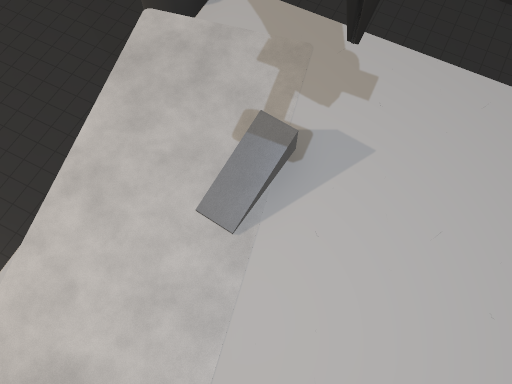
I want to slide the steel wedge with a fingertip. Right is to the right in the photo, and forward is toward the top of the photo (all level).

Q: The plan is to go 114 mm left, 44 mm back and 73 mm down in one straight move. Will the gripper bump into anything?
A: No.
